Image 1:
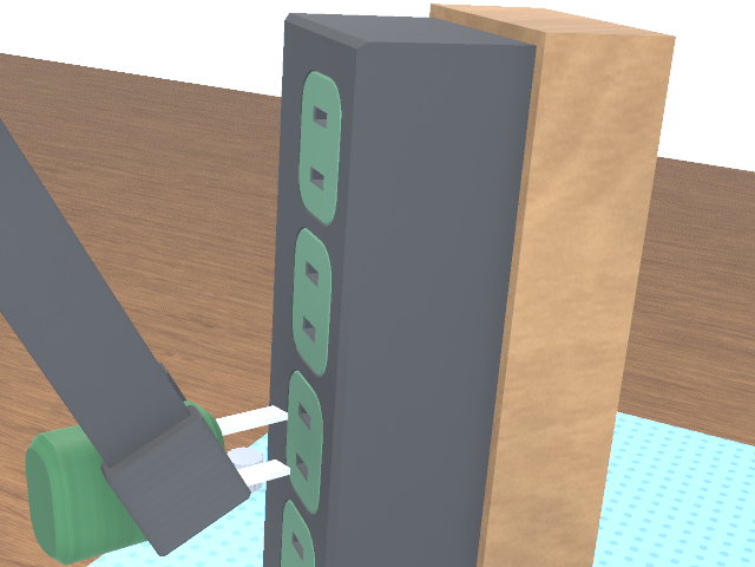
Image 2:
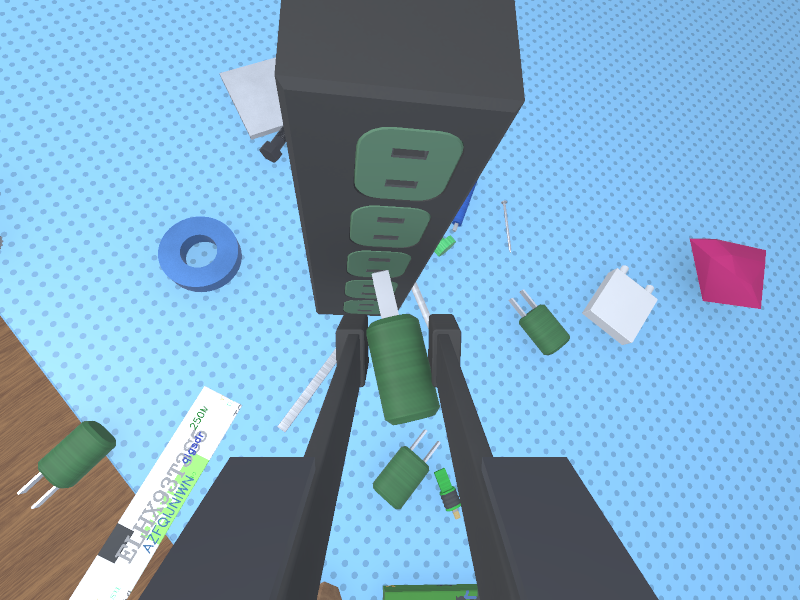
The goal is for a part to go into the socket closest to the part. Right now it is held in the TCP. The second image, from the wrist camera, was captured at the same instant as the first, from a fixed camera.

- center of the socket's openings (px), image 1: (303, 441)
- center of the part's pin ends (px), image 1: (283, 439)
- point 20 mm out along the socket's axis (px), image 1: (215, 452)
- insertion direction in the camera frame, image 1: [0.92, -0.06, 0.39]
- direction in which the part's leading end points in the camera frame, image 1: [0.81, -0.14, 0.57]
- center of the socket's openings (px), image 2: (377, 265)
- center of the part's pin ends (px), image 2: (380, 276)
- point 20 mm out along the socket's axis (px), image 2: (377, 315)
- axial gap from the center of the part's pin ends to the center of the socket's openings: 5.0 mm
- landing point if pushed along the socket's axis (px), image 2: (380, 264)
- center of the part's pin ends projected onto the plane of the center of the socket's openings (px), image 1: (304, 436)

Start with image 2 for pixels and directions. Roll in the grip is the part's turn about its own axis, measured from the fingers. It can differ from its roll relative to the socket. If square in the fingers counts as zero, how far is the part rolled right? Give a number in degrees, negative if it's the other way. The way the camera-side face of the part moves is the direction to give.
0

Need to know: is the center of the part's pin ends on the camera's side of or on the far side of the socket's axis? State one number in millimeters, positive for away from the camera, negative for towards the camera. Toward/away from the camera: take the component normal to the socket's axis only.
-1.6

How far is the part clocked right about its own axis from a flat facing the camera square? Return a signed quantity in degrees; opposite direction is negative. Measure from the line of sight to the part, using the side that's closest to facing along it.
2

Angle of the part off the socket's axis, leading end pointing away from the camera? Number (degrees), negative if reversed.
-2

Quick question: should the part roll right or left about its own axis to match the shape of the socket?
right

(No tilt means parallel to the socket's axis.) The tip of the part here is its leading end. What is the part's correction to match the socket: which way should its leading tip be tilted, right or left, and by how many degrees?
Right, 13 degrees

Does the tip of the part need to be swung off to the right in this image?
Yes.

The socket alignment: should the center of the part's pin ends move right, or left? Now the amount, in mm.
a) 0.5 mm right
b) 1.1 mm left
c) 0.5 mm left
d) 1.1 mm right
b

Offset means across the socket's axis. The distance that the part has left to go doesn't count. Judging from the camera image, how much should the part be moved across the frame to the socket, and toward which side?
1.1 mm toward the left

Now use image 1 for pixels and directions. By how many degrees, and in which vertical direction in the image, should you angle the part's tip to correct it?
6° down

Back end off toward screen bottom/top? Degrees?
Toward screen bottom, 6°

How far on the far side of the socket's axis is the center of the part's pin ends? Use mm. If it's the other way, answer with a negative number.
-1.6
